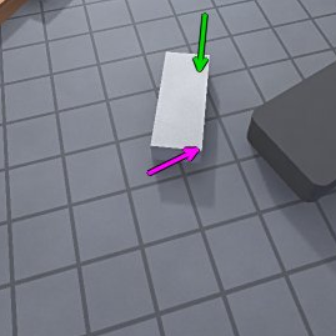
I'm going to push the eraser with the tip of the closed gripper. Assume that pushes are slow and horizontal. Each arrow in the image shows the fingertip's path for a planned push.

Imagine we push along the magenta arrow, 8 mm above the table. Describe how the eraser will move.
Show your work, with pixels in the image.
The push goes from (149, 173) to (196, 150).
In the image, it goes mostly right.
The center of mass is at (182, 104).
The push's line passes below the center of mass.
Pushing right, below the center of mass, turns it counterclockwise.
Answer: It slides, and turns counterclockwise by about 15° (seen from above).
